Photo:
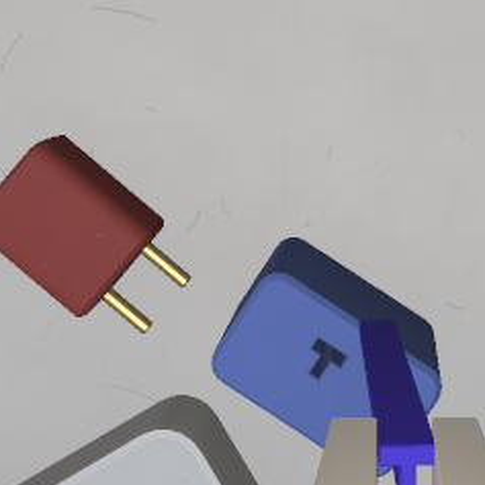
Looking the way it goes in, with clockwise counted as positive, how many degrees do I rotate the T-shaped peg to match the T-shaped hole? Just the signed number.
+33
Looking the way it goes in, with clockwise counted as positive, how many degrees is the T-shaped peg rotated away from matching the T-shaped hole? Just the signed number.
-33
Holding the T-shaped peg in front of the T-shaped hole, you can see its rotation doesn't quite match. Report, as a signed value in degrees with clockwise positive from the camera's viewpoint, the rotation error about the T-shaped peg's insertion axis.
-33 degrees
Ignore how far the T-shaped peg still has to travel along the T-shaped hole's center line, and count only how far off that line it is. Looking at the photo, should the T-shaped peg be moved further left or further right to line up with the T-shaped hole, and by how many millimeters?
Further left, 14 mm
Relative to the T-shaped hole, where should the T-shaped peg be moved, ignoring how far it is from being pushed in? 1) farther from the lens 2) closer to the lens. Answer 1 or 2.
1
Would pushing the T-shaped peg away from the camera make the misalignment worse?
No
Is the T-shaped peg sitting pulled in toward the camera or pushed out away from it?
Pulled in toward the camera, 10 mm.
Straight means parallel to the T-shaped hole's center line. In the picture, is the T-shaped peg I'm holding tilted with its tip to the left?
Yes
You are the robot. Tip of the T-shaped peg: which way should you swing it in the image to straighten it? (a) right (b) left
a
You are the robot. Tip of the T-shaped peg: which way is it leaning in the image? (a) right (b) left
b
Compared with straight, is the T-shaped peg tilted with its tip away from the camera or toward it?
It's tilted with its tip away from the camera.
